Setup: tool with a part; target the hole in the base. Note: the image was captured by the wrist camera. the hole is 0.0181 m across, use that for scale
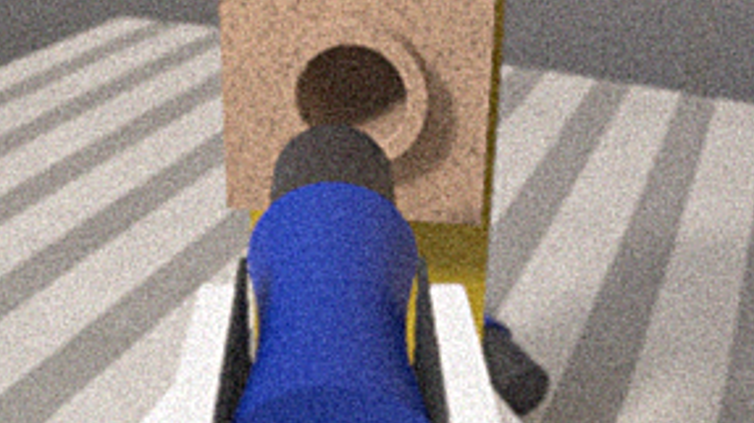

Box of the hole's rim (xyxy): [297, 46, 406, 151]
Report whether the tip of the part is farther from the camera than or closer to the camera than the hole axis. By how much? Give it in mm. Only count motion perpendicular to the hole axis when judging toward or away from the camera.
Farther, 5 mm
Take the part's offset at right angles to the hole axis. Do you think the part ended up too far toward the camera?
No
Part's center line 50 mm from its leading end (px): [332, 376]
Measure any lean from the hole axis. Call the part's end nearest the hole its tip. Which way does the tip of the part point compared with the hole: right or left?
Left
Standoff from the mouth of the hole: 21 mm
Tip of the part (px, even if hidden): [332, 177]
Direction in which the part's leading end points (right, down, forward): [-0.02, -0.45, 0.89]
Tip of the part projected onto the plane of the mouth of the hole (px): [350, 128]
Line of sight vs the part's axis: 24°
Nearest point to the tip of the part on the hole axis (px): [333, 145]
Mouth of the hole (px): [351, 99]
